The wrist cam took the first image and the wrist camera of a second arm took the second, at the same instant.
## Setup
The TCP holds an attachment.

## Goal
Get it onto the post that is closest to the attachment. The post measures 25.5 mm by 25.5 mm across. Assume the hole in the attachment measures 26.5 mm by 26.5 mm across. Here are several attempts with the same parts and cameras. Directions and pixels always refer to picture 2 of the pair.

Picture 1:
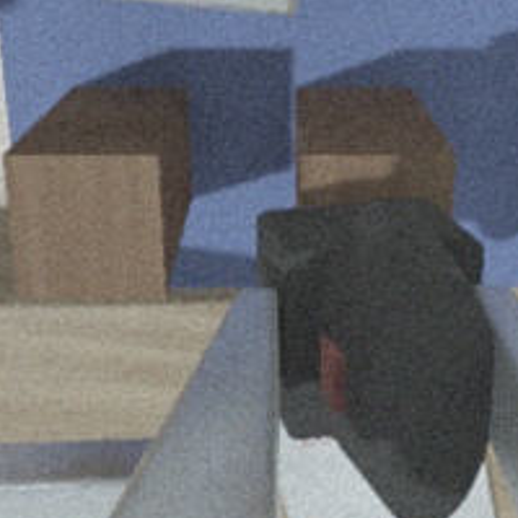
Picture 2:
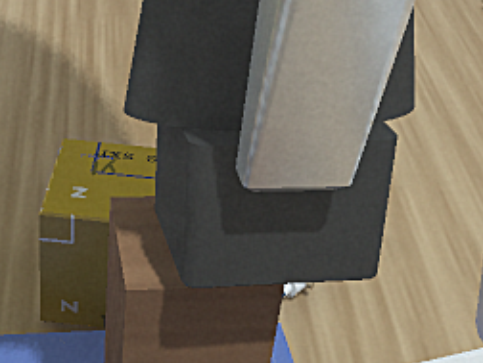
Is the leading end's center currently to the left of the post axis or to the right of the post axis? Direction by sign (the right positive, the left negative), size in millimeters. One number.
10.8
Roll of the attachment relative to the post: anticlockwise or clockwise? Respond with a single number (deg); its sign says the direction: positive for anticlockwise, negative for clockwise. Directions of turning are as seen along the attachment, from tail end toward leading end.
1
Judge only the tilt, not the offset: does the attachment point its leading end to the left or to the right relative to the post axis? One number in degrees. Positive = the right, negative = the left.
3
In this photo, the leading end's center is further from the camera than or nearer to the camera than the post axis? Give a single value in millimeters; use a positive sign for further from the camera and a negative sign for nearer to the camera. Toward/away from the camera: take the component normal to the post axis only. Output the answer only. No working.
-2.4
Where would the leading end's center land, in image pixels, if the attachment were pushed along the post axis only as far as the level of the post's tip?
(257, 255)
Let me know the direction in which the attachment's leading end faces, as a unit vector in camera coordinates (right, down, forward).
[-0.02, 0.87, 0.49]

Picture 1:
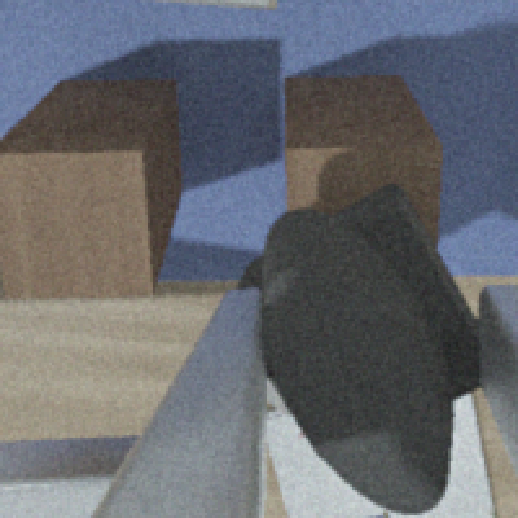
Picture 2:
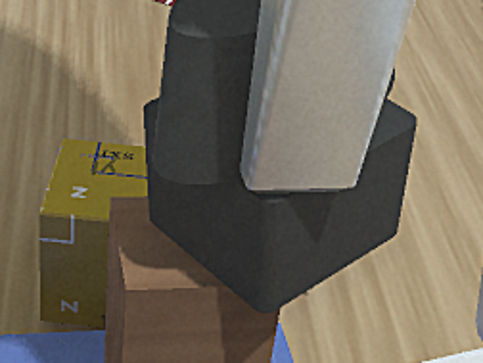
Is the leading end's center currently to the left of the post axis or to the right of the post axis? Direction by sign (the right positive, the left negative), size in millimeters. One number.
12.6
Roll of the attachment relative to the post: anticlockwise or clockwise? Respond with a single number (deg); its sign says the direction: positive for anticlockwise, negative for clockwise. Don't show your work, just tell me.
30
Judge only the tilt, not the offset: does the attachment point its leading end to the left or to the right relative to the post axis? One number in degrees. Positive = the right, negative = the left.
5
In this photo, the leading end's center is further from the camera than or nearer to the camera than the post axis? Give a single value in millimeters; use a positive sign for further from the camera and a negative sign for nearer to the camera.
3.2
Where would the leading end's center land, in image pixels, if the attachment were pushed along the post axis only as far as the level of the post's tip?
(269, 237)
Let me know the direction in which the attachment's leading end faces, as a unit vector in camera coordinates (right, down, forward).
[0.04, 0.69, 0.72]

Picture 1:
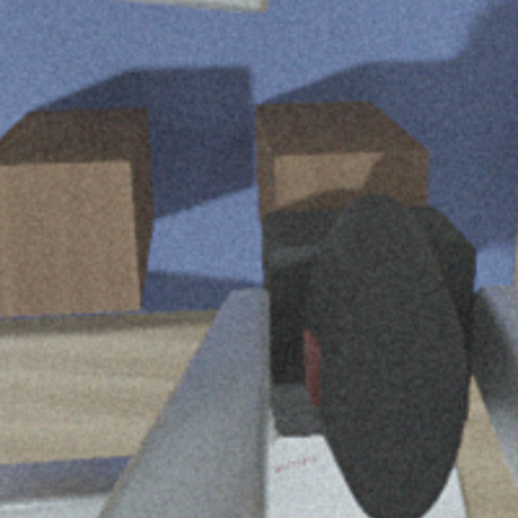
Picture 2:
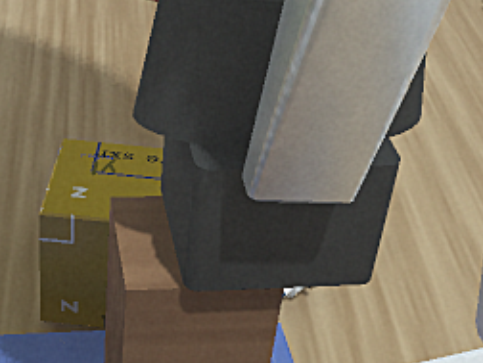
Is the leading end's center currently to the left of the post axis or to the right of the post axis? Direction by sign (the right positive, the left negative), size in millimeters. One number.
11.0
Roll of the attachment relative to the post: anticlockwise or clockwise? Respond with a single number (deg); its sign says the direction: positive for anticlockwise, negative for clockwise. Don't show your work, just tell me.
0
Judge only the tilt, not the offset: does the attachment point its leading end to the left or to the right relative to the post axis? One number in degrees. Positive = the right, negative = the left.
0
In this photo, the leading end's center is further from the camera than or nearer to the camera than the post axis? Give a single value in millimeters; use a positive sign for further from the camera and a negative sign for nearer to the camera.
2.8
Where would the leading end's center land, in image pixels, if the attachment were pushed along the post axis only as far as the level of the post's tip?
(259, 237)
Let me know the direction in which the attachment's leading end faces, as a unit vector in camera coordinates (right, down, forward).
[-0.05, 0.76, 0.65]

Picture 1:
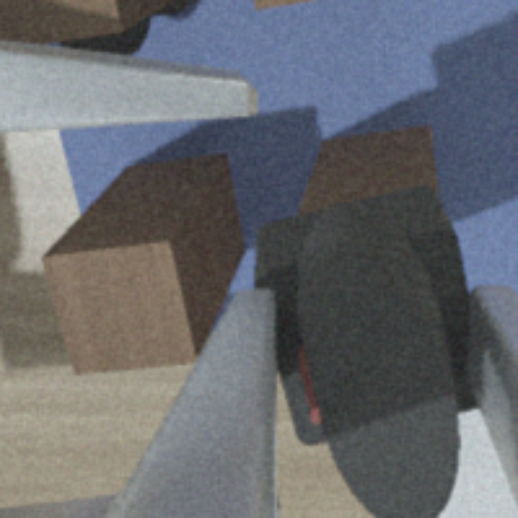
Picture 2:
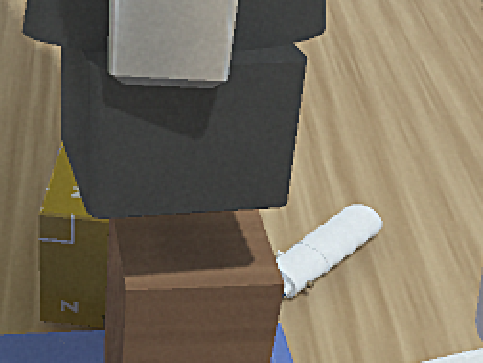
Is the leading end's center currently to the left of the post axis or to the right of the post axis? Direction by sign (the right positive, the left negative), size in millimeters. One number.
-5.1
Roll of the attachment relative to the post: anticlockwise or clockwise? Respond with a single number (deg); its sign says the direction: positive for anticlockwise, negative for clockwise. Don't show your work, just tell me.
5
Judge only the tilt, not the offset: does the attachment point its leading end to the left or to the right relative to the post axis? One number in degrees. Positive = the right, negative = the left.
1
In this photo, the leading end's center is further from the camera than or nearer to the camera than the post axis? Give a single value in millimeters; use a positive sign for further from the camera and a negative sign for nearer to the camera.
-1.3
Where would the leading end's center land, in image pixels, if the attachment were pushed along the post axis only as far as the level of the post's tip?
(162, 240)
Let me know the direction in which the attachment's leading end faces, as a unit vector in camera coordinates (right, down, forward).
[-0.05, 0.84, 0.54]

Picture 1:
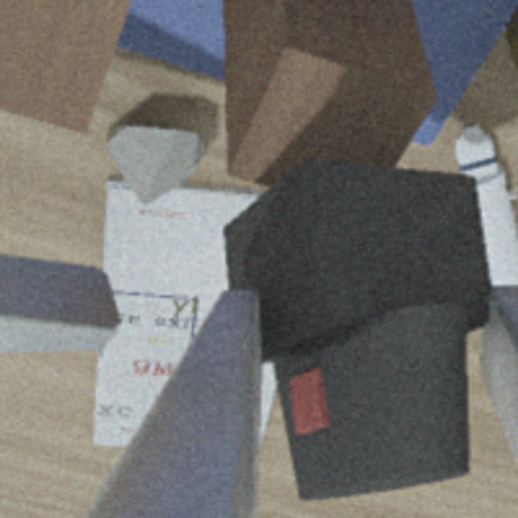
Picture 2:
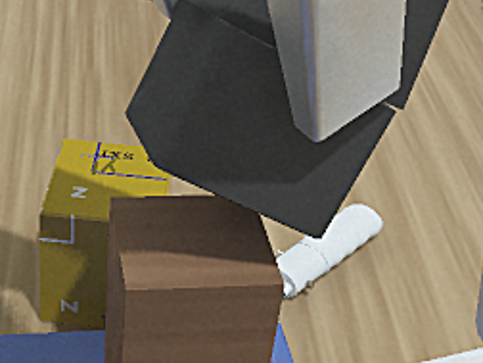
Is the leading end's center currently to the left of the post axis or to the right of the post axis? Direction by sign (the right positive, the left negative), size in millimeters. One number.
2.9
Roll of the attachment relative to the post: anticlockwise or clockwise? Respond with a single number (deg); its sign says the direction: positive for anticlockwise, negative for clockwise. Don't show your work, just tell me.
-1
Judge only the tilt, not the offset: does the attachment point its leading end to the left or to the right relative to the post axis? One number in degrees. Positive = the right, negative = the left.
-22
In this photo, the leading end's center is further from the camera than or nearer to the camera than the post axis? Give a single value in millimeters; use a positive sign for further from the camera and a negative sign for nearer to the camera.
4.2
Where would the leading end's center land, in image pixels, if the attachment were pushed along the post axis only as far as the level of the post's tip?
(212, 225)
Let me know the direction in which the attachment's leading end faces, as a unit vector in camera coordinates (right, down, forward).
[-0.45, 0.83, 0.32]

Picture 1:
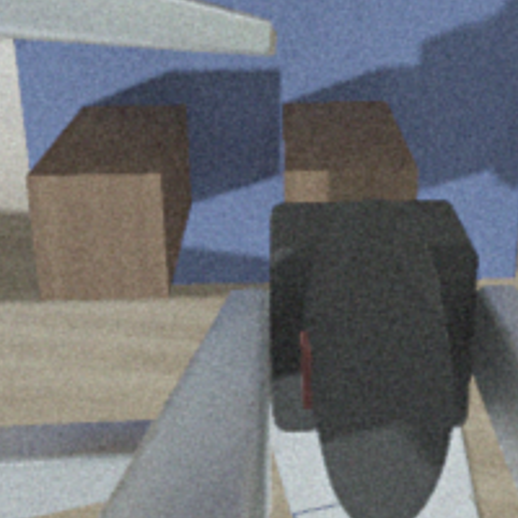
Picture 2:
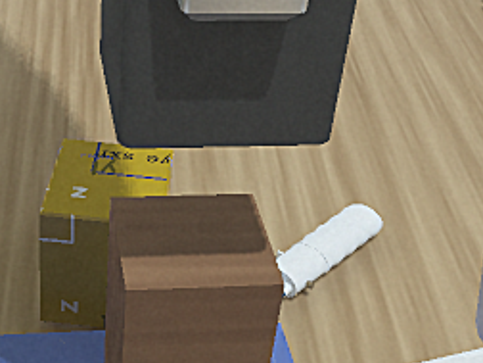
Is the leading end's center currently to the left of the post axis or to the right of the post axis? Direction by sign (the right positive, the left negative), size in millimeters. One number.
0.0
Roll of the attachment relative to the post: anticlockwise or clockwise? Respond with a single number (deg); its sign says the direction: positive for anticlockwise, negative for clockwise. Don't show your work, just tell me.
0
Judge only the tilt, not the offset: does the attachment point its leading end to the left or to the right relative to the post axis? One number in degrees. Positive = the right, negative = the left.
0
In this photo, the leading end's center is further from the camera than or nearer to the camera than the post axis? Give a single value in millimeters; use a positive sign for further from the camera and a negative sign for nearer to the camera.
0.0
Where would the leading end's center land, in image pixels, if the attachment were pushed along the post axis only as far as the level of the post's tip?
(193, 238)
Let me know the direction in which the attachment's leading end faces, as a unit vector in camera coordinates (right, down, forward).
[-0.05, 0.76, 0.64]
